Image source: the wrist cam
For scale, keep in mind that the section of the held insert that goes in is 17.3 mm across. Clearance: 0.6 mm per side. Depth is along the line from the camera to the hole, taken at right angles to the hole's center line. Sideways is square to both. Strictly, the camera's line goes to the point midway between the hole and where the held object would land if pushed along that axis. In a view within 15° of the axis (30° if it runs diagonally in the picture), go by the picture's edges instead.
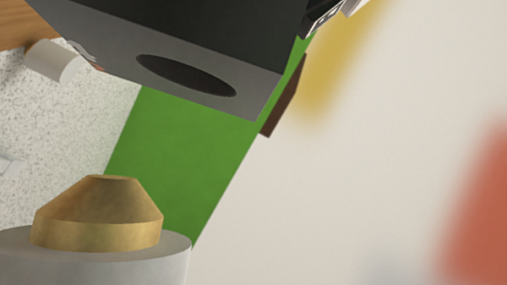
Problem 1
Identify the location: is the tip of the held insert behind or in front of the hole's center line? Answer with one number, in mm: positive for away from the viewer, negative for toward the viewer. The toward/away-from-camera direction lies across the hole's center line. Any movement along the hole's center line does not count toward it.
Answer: -4.3
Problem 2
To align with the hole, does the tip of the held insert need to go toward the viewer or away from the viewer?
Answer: Away
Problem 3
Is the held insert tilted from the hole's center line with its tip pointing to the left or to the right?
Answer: Left
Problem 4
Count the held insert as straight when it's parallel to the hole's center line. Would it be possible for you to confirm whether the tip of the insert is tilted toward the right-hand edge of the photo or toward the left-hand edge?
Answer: It is tilted toward the left-hand edge.
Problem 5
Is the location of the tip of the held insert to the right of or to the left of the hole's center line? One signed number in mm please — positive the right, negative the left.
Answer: -4.5
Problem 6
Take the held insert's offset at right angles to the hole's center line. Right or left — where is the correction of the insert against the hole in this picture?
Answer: Right
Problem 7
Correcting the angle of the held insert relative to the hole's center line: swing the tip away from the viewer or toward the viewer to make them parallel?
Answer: Away
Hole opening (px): (187, 77)
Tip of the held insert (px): (112, 176)
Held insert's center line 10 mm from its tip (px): (95, 247)
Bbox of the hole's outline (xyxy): [137, 55, 235, 96]
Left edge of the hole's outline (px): (137, 58)
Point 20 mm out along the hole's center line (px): (139, 187)
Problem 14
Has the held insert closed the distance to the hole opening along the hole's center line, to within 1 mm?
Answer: No
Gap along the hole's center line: 19.4 mm
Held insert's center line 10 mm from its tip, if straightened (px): (79, 246)
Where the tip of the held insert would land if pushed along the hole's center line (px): (165, 63)
